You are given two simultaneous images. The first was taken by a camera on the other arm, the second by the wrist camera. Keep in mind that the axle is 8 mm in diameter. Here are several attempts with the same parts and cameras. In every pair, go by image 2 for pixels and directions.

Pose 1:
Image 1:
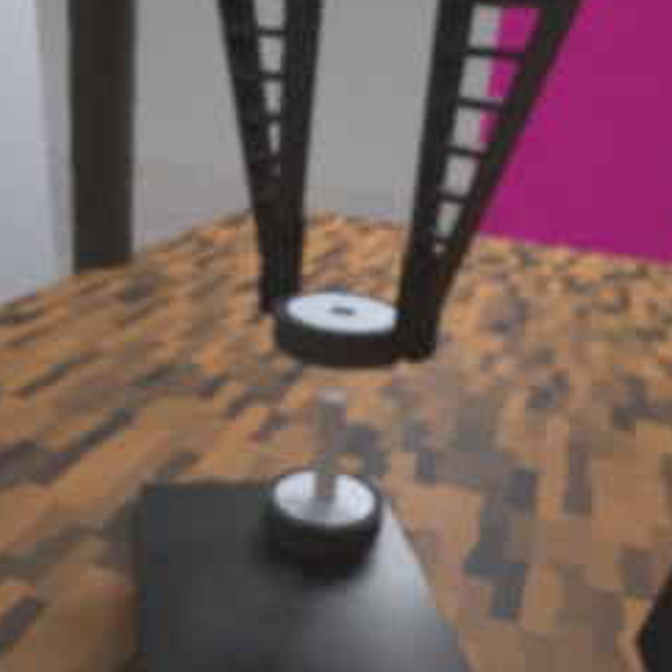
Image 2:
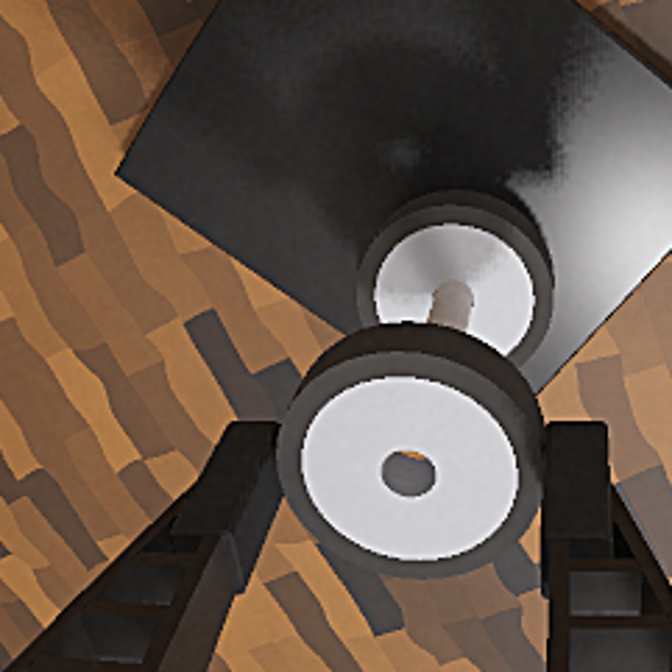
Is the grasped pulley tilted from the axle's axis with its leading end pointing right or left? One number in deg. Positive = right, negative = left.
0
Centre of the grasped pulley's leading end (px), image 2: x=418, y=435
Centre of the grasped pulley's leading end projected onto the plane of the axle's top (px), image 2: x=431, y=385

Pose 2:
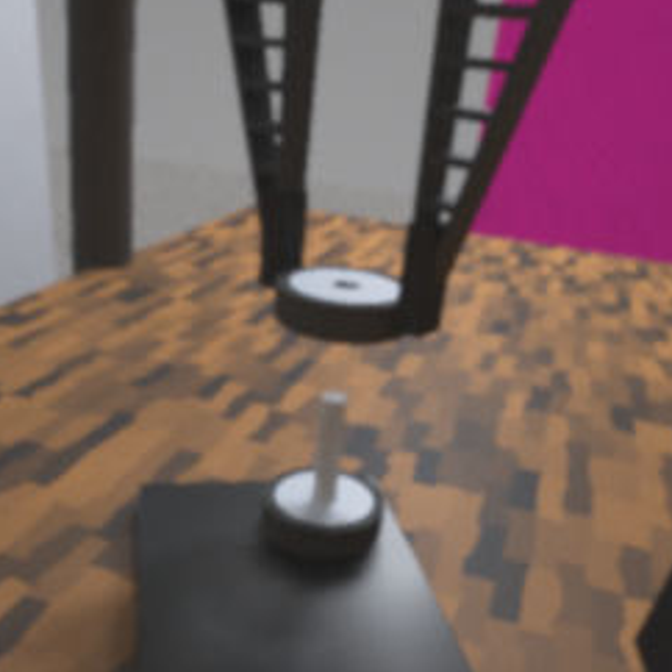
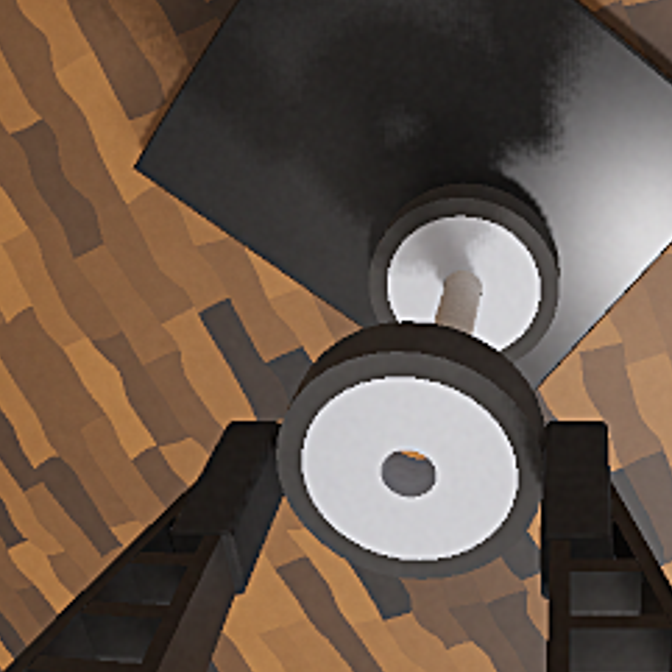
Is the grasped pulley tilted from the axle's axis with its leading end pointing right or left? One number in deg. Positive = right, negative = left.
0
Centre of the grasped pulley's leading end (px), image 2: x=418, y=435
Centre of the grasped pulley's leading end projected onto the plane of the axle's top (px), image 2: x=436, y=363

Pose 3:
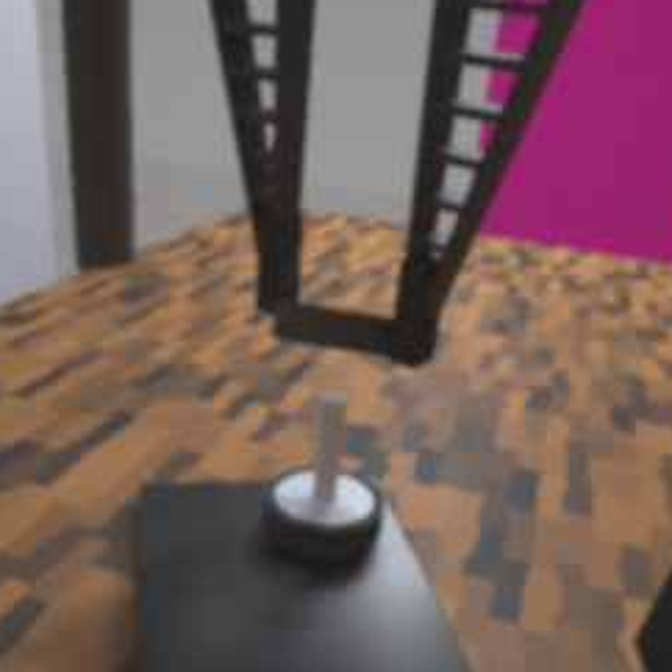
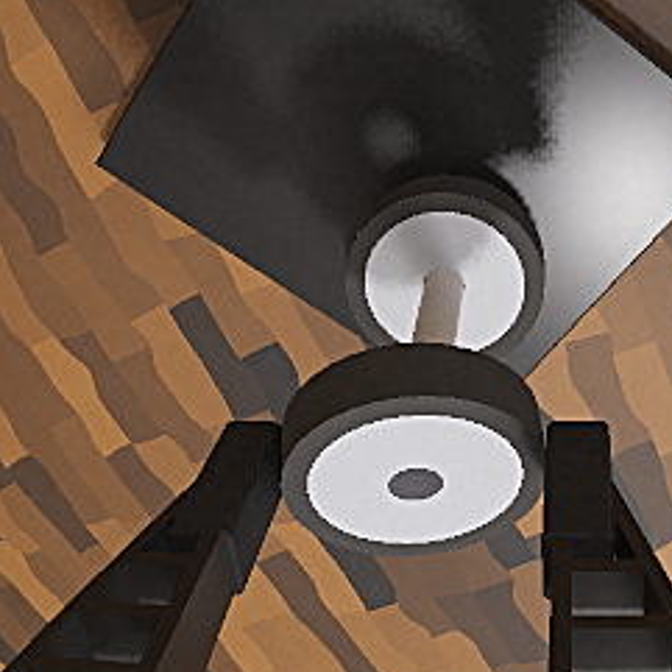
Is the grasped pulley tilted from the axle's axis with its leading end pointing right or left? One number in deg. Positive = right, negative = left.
-12
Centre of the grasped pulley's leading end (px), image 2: x=410, y=428
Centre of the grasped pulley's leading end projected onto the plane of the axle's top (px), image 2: x=421, y=372

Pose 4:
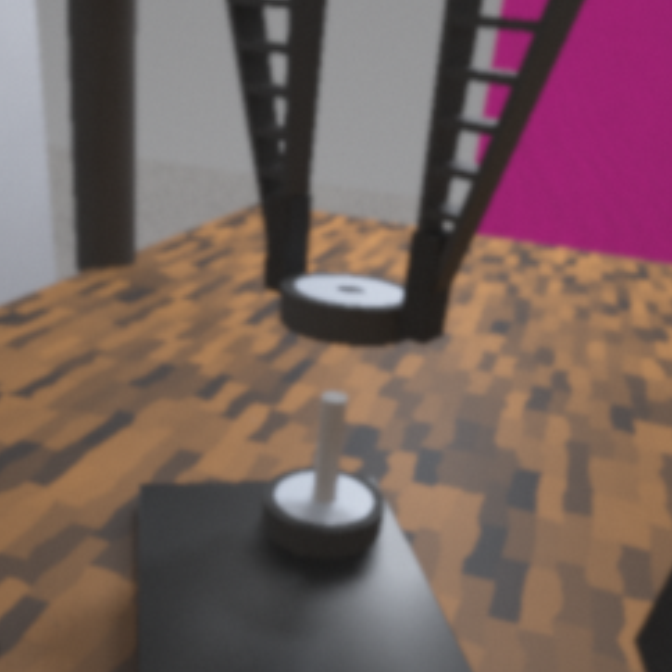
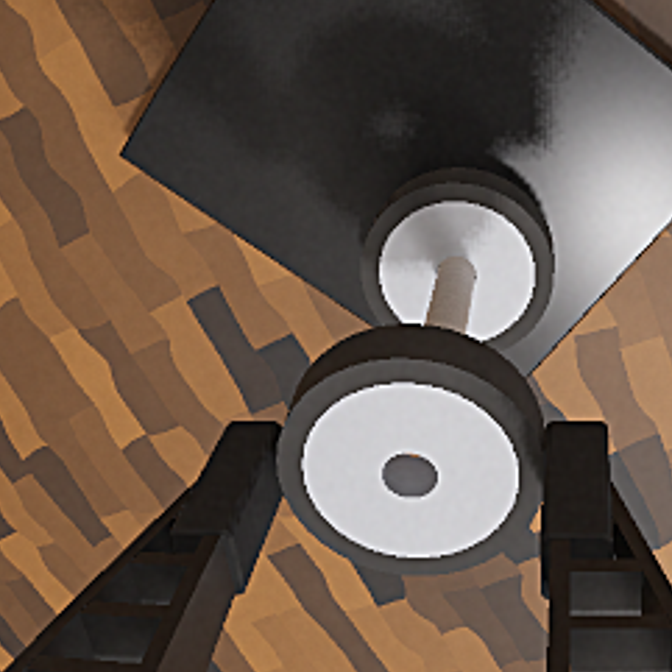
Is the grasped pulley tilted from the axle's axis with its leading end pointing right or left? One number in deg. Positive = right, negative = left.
-2
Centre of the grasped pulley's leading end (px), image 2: x=416, y=434
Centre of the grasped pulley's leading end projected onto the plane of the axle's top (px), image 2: x=431, y=362
